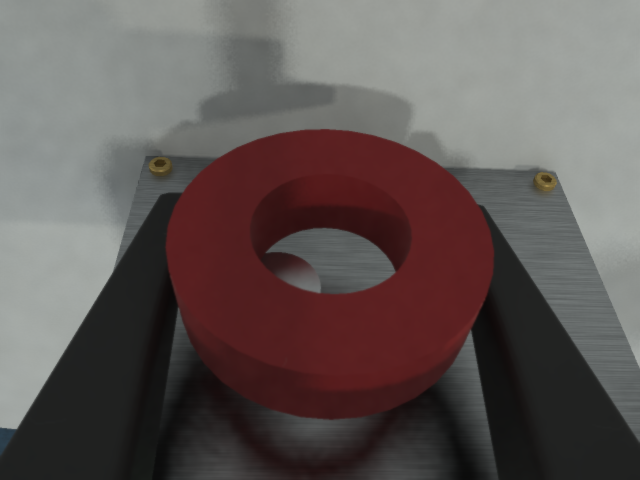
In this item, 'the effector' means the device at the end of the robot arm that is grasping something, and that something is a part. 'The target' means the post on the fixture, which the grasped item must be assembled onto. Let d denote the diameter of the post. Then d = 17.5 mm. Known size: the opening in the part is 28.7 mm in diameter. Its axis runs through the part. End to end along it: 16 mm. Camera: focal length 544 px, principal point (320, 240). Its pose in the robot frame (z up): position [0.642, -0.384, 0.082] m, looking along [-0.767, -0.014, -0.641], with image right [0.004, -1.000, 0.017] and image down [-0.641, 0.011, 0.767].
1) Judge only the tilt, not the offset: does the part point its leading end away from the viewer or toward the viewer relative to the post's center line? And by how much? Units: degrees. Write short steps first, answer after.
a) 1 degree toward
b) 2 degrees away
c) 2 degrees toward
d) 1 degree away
Leading end at (326, 281)
10 mm back along its center line: (329, 248)
If it were straight, that would be at (330, 249)
The difference has a component of 1.1 px away from the viewer
At about 4.2 px/mm, that's 1.1 / 4.2 = 0.3 mm
Its rear end leans asin(0.3 / 10) = 2° that way, so its leading end points toward the viewer
=> c
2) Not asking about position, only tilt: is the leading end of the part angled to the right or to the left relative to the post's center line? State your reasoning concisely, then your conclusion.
Leading end at (326, 281)
10 mm back along its center line: (329, 248)
If it were straight, that would be at (330, 249)
The difference has a component of 1.6 px to the left
At about 5.41 px/mm, that's 1.6 / 5.41 = 0.3 mm
Its rear end leans asin(0.3 / 10) = 2° that way, so its leading end points to the right
=> right
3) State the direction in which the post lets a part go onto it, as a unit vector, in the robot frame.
[-1.00, 0.07, 0.00]
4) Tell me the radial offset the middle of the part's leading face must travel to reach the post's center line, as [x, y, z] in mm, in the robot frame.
[0.6, 9.8, 0.7]
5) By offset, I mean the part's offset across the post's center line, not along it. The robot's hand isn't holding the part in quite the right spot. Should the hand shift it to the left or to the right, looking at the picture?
It should shift it to the left.
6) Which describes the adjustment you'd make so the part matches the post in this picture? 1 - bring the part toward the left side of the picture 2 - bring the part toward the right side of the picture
1
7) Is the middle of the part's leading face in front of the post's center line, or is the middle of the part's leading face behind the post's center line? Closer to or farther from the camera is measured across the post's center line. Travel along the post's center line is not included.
behind
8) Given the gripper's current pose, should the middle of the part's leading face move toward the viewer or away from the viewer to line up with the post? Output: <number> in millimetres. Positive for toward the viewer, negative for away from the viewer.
1.3
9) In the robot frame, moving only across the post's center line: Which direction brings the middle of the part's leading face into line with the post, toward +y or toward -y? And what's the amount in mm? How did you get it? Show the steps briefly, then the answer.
Move to the right ≈ -9.8 mm, along [-0.07, -1.00, 0.06]
Move away from the viewer ≈ -1.3 mm, along [0.00, -0.06, -1.00]
y: -9.8 × -1.0 + -1.3 × -0.06 = 9.9 mm
=> +y, 9.9 mm
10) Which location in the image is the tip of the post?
(276, 286)
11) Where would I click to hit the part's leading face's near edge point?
(321, 419)
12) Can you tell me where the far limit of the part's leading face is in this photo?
(330, 183)
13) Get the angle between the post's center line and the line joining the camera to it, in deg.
35 degrees
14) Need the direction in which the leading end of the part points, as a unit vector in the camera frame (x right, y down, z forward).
[-0.04, 0.66, 0.75]
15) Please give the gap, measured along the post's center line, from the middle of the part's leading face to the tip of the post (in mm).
1.2 mm
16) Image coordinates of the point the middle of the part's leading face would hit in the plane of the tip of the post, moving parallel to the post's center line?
(326, 284)
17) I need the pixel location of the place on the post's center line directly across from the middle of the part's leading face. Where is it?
(276, 282)
